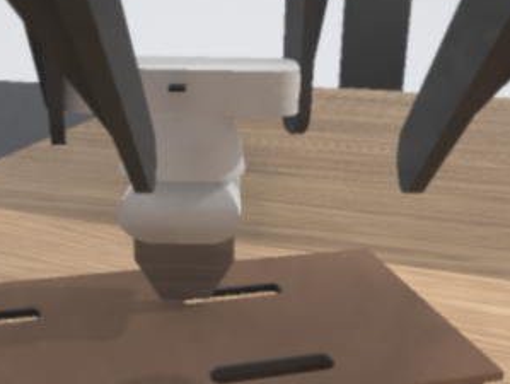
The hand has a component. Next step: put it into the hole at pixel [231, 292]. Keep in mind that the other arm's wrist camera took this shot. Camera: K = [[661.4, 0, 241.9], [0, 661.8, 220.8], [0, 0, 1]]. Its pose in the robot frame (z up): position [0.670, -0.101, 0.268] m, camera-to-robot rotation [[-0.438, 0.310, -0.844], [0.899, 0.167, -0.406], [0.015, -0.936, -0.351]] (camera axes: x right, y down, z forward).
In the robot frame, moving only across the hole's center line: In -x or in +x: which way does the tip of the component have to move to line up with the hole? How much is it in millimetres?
10 mm -x
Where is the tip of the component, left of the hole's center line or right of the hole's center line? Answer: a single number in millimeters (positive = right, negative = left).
-12
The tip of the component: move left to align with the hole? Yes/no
No
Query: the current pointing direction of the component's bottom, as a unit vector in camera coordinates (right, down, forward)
[-0.02, 0.93, 0.37]
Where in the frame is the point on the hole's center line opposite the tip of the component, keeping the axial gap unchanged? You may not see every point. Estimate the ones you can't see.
(231, 288)
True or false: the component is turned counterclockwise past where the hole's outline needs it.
False
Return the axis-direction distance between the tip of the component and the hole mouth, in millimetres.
1
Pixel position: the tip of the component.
(185, 297)
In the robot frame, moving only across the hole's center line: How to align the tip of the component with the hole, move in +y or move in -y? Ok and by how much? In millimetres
8 mm +y
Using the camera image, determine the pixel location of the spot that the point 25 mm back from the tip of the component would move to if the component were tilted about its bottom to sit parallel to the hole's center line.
(183, 205)
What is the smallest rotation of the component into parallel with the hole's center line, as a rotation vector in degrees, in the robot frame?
[1, -1, 0]
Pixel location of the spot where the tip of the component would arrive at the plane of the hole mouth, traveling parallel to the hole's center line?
(185, 302)
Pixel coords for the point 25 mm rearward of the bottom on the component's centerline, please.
(183, 205)
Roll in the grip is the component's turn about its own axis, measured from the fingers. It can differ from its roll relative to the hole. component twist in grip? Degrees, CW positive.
+14°
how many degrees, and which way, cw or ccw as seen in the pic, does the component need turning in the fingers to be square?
14° ccw
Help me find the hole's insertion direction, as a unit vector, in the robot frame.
[0.00, 0.00, -1.00]
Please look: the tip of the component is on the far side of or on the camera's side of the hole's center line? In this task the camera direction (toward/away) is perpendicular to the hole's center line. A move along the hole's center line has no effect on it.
Camera's side
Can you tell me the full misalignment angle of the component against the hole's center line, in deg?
1
